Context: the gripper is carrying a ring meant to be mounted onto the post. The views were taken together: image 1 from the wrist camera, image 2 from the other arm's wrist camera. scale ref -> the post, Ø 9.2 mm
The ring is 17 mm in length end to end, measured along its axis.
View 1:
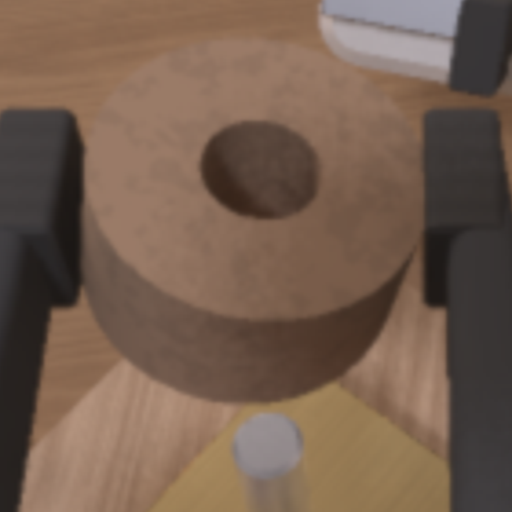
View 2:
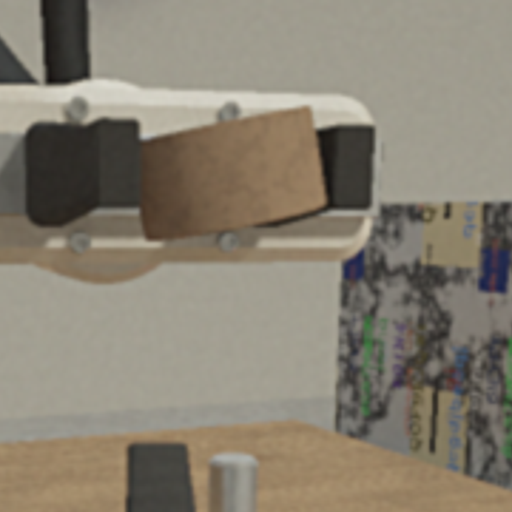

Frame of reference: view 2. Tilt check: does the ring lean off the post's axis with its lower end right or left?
right

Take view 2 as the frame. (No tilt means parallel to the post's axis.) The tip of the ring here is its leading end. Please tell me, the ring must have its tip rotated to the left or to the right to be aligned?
To the left.

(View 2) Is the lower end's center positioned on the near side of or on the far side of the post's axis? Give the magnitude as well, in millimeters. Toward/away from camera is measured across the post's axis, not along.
0.3 mm to the near side

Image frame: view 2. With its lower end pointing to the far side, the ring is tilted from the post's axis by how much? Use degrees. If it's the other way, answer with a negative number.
4

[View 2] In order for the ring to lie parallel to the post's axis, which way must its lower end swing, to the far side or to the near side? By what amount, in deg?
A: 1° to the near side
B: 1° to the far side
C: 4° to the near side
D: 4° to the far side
C
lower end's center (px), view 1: (241, 263)
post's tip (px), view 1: (267, 442)
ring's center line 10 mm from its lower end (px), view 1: (253, 209)
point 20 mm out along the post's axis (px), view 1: (253, 368)
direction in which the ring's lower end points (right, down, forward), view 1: [-0.21, 0.59, 0.78]
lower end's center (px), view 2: (234, 222)
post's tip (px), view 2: (233, 458)
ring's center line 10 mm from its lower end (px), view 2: (224, 164)
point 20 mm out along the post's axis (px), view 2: (235, 350)
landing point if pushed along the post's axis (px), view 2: (230, 458)
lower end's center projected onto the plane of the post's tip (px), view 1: (272, 442)

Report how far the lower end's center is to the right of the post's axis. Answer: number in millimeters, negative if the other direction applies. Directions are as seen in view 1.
0.7

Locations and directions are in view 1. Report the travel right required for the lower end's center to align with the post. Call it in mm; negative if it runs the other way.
-0.7
